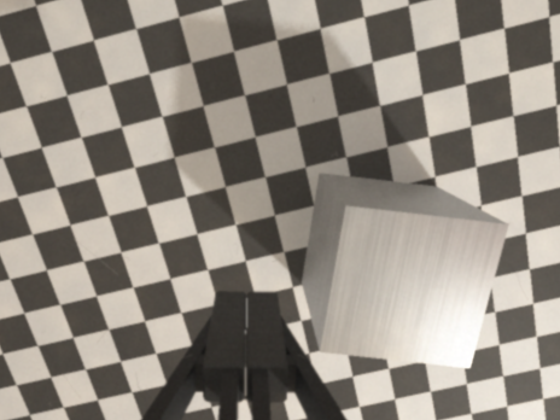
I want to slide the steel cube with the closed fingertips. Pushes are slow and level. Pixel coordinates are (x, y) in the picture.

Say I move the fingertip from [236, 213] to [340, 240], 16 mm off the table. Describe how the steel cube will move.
It slides along with almost no turn.
